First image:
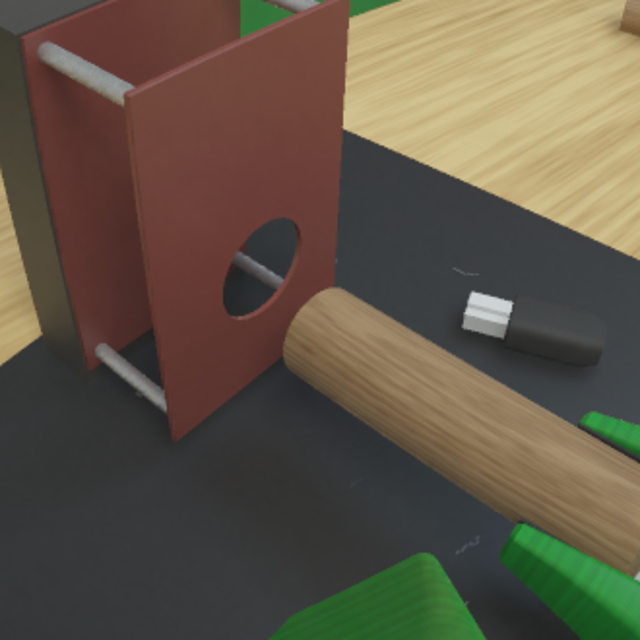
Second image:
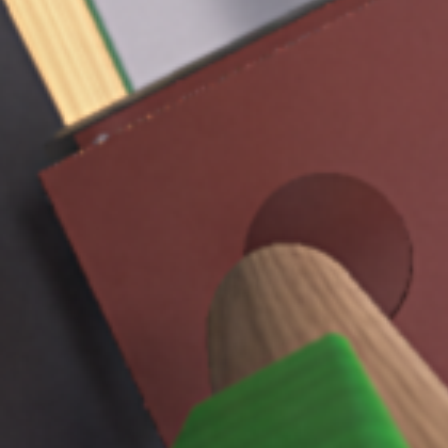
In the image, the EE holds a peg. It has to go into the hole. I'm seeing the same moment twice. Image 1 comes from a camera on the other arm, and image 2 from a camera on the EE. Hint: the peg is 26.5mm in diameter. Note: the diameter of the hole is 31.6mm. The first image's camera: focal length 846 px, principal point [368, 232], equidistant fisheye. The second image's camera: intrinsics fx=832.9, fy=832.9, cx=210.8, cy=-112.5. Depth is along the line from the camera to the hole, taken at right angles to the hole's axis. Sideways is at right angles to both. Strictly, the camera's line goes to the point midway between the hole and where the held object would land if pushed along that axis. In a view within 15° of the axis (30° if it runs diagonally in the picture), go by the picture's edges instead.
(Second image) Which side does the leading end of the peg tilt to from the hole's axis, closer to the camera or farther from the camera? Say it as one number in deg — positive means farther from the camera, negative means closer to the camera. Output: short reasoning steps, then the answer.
If it were straight, the peg would be seen about 22° from end-on
It's seen about 16° from end-on
Its rear end leans 22 - 16 = 6° closer to the camera, so its leading end points farther from the camera
Final answer: 6
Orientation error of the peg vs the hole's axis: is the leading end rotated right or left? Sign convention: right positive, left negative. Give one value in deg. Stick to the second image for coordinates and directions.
-4
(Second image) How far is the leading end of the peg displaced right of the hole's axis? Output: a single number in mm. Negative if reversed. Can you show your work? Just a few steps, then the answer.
Leading end at [287, 332], hole at [328, 259]
Gap along the axis ≈ 20.5 mm
Pushed straight in, it lands at [279, 285]
Its miss has a component of 54.1 px left
Scale that way ≈ 5.37 px/mm
Offset = 54.1 / 5.37 = 10.1 mm
Final answer: -10.1
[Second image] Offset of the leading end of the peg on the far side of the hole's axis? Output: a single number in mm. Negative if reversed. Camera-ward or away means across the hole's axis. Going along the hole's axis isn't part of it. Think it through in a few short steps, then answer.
The second image: leading end at [287, 332], hole at [328, 259]
The first image: leading end at [319, 331], hole at [263, 269]
Let g be the gap along the axis, d the offset away from the second image's camera, and s the offset to the right in the second image
s ≈ -10.1 mm
In the second image it looks 7.8 mm out along the axis: 0.32 g + 0.94 d + 0.09 s = 7.8
In the first image it looks 21.7 mm out along the axis: 0.85 g + 0.4 d - 0.34 s = 21.7
Solving: g = 20.4 mm, d = 2.3 mm
Final answer: 2.3
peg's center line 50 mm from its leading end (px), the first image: [463, 424]
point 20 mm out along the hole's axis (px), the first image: [318, 303]
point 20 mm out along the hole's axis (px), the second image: [343, 300]
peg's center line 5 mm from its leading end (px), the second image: [291, 341]
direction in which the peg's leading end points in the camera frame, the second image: [-0.03, 0.23, 0.97]
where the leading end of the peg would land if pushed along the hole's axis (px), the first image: [264, 296]
